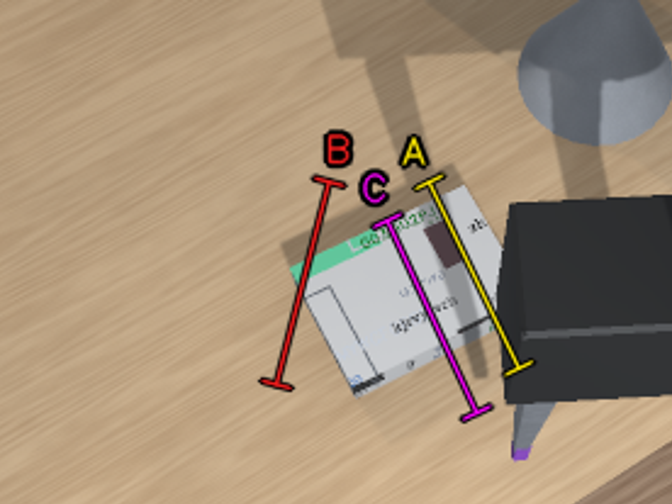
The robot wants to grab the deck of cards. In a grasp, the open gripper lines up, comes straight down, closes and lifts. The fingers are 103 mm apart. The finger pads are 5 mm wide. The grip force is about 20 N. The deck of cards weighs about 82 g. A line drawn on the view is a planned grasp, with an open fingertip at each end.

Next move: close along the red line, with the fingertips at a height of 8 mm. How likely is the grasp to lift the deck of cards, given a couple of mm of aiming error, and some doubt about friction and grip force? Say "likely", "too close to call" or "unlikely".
unlikely
